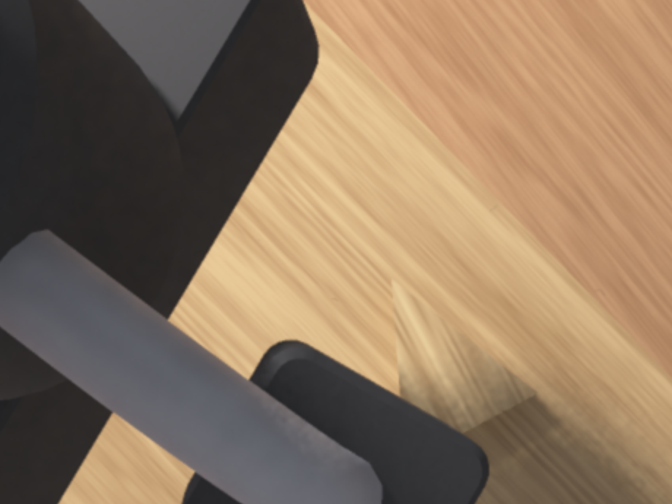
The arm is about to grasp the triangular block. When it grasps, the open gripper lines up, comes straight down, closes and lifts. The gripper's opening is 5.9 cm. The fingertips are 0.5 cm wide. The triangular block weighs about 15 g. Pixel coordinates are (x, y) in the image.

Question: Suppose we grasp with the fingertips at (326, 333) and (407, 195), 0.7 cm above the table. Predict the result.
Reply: The fingers miss it, and close on air.
